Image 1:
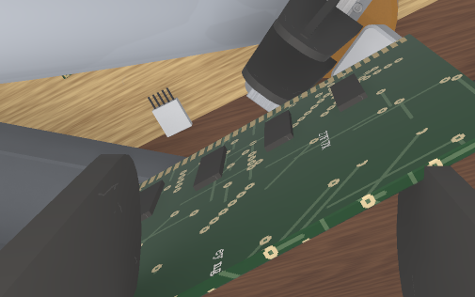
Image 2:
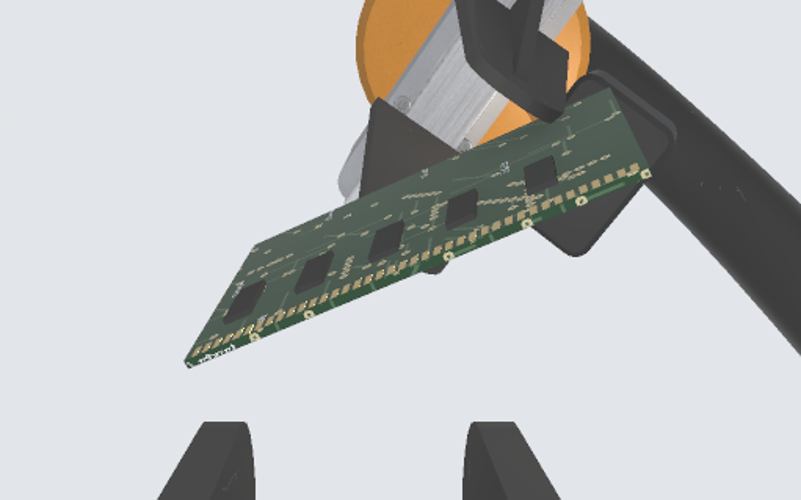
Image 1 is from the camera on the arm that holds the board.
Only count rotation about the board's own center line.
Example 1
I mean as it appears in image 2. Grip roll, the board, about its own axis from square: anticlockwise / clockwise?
Clockwise
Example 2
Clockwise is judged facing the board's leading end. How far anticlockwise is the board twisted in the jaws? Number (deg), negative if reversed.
-30
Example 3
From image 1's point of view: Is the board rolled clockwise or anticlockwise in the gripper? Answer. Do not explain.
Anticlockwise
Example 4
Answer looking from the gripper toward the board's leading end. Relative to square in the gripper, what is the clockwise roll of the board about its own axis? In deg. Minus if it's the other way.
-30
